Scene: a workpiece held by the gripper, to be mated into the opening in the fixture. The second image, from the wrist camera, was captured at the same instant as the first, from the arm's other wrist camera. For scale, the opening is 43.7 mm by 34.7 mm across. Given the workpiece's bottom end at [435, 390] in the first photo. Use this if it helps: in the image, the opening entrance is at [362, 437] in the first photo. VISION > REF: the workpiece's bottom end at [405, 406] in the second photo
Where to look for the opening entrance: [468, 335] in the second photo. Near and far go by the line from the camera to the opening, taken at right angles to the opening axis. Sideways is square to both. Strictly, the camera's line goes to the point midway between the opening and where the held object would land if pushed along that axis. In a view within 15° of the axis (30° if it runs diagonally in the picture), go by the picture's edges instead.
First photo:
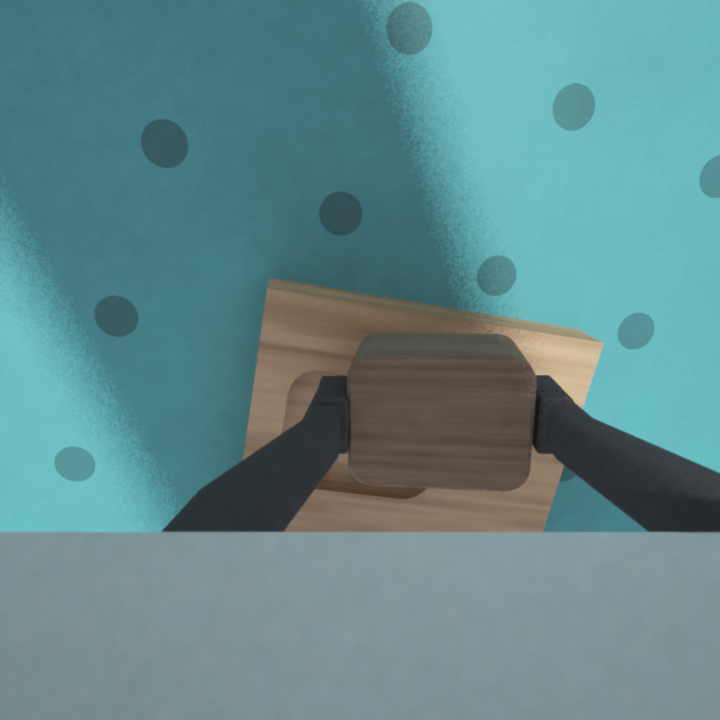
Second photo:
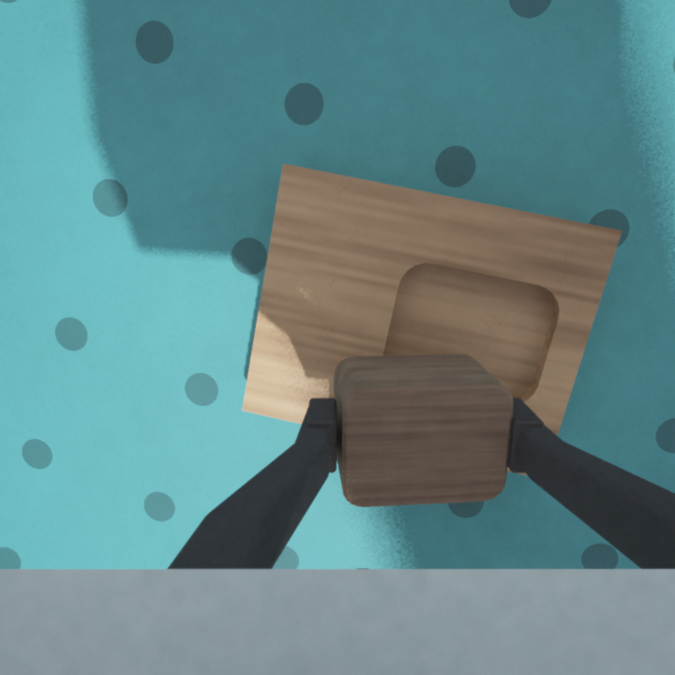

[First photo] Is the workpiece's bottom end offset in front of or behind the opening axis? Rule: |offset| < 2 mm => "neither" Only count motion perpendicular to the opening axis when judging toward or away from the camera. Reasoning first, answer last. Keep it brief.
The first photo: leading end at [435, 390], opening at [362, 437]
The second photo: leading end at [405, 406], opening at [468, 335]
Let g be the gap along the axis, d the offset away from the first photo's camera, and s the offset to the right in the first photo
s ≈ 22.0 mm
In the first photo it looks -7.3 mm out along the axis: 0.44 g + 0.88 d - 0.14 s = -7.3
In the second photo it looks 7.4 mm out along the axis: 0.25 g - 0.94 d - 0.23 s = 7.4
Solving: g = 11.0 mm, d = -10.3 mm
Answer: In front

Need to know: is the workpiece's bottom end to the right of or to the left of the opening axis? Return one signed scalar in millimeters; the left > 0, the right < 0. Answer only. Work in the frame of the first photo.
-22.0

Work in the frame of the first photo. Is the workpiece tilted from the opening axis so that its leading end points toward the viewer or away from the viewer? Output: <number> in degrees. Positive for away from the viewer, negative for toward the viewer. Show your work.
Leading end at [435, 390]
20 mm back along its center line: [438, 419]
If it were straight, that would be at [456, 423]
The difference has a component of 9.8 px toward the viewer
At about 4.22 px/mm, that's 9.8 / 4.22 = 2.3 mm
Its rear end leans asin(2.3 / 20) = 7° that way, so its leading end points away from the viewer
Answer: 7

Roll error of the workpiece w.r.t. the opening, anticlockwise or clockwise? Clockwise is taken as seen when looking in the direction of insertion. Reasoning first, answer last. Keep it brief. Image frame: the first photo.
Across its leading end, its midline runs from [362, 388] to [511, 391]
Matched to the opening, that would run from [363, 374] to [509, 405]
So it's rolled about 11° anticlockwise
Answer: Anticlockwise

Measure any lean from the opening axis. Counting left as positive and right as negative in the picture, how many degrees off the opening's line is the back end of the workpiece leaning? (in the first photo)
9°

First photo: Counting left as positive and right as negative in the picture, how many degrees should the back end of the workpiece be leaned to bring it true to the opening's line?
-9°

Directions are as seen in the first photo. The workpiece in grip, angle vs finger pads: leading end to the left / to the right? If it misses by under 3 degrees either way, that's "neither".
Right
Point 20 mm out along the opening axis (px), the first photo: [371, 474]
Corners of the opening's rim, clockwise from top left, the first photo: [292, 366], [454, 389], [426, 501], [273, 484]
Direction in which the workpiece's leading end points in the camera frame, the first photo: [0.10, -0.26, 0.96]
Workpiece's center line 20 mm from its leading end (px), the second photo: [423, 440]
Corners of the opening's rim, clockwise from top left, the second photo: [404, 257], [566, 291], [530, 411], [377, 377]
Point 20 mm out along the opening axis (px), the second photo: [480, 353]
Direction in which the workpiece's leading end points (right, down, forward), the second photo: [-0.09, -0.26, 0.96]
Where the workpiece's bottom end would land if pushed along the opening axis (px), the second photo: [404, 393]
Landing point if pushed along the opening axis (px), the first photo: [426, 375]

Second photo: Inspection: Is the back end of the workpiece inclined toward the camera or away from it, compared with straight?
The back end is inclined 6° away from the camera.

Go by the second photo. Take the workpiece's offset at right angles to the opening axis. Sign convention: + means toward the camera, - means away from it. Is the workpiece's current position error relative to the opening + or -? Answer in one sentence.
The error is -.

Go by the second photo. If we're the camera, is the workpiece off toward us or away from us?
away from us
